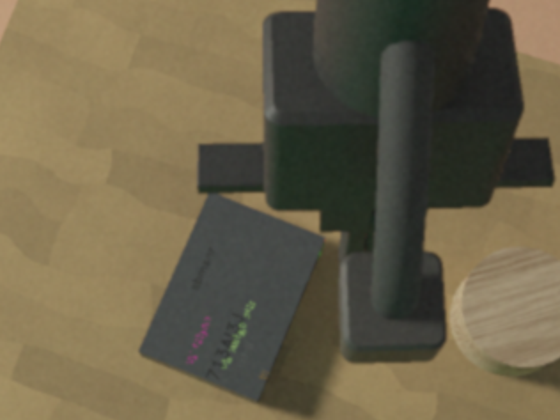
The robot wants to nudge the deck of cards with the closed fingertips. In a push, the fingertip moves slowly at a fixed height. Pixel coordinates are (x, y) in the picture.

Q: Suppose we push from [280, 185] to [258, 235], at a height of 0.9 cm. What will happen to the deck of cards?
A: It slides along with almost no turn.
